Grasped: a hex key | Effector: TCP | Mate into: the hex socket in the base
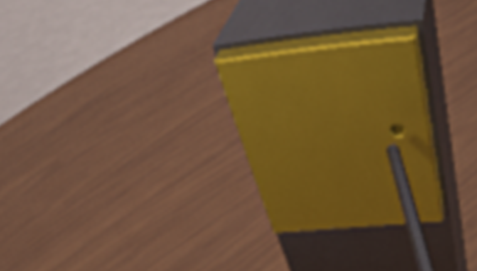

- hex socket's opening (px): (397, 130)
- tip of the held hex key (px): (392, 148)
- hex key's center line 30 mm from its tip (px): (420, 249)
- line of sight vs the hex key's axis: 47.5°
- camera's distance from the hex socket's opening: 18.3 cm
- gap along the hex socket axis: 11.4 mm
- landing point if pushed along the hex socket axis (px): (396, 120)
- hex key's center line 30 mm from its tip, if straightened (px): (380, 235)
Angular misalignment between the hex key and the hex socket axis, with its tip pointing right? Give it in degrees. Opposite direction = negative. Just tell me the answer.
-17.0
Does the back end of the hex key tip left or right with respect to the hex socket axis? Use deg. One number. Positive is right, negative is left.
17.0
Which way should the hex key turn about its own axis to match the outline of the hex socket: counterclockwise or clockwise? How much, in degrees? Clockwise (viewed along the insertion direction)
Unclear from this view: somewhere between 19.0° clockwise and 37.0° counterclockwise. I'd look again from closer, or from another side.
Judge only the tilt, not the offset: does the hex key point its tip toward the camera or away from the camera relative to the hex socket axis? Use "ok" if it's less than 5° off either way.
toward
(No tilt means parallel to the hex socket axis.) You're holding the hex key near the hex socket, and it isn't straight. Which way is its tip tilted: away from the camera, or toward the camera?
toward
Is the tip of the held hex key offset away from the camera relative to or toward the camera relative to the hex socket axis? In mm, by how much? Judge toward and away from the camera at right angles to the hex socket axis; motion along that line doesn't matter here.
toward, 2.9 mm
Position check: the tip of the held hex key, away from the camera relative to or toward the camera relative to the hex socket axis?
toward
